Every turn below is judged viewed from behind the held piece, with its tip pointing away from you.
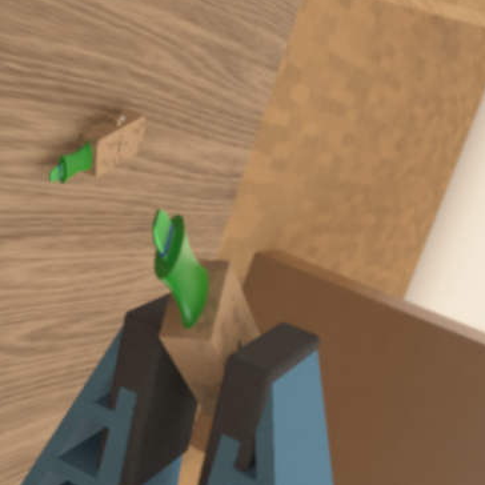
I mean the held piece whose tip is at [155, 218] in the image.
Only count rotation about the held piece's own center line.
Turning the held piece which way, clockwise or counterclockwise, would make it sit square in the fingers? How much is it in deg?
Counterclockwise, 17 deg

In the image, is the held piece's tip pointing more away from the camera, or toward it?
Toward

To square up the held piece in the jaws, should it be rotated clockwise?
No
